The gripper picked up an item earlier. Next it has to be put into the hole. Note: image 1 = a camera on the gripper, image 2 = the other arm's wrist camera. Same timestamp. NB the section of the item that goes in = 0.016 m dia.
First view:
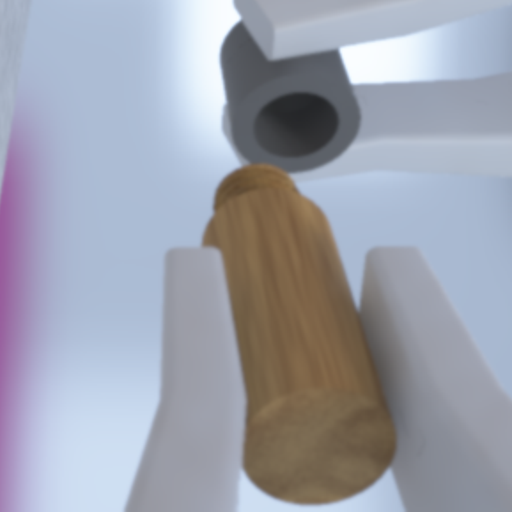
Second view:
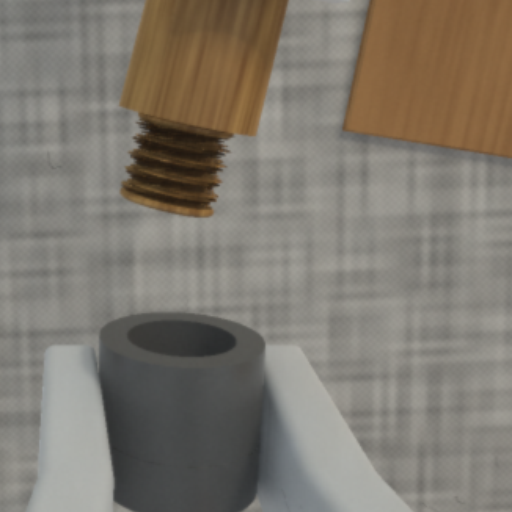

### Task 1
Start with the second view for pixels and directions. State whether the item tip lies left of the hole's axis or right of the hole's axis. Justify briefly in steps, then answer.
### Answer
Leading end at (165, 205), hole at (181, 337)
Gap along the axis ≈ 18.9 mm
Pushed straight in, it lands at (161, 316)
Its miss has a component of 20.0 px left
Scale that way ≈ 6.35 px/mm
Offset = 20.0 / 6.35 = 3.1 mm
Answer: left
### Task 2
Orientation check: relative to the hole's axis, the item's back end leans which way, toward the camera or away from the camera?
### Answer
away
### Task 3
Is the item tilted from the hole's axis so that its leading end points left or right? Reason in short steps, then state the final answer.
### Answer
Leading end at (165, 205)
30 mm back along its center line: (211, 20)
If it were straight, that would be at (171, 16)
The difference has a component of 39.6 px right
At about 6.55 px/mm, that's 39.6 / 6.55 = 6.0 mm
Its back end leans asin(6.0 / 30) = 12° that way, so its leading end points left
Answer: left
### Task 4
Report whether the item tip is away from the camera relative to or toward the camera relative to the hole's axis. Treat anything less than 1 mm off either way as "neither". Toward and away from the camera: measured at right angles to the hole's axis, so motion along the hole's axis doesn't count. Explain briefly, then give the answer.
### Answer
The second view: leading end at (165, 205), hole at (181, 337)
The first view: leading end at (255, 199), hole at (295, 125)
Let g be the gap along the axis, d the offset away from the second view's camera, and s the offset to the right in the second view
s ≈ -3.2 mm
In the second view it looks 21.1 mm out along the axis: 0.94 g + 0.33 d = 21.1
In the first view it looks -10.1 mm across the axis (right is positive): -0.89 d + 0.46 s = -10.1
Solving: g = 19.0 mm, d = 9.7 mm
Answer: away
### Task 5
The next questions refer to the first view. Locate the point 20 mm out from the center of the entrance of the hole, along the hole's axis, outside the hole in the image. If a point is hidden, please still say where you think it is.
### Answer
(314, 197)
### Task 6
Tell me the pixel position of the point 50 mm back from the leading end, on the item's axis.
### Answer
(304, 395)
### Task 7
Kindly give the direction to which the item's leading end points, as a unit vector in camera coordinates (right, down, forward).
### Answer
[-0.01, -0.43, 0.90]
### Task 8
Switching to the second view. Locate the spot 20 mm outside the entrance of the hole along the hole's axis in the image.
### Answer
(185, 211)
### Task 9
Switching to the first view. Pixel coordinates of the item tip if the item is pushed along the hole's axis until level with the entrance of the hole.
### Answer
(243, 131)
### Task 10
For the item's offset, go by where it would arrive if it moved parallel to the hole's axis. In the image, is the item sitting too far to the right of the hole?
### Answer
No
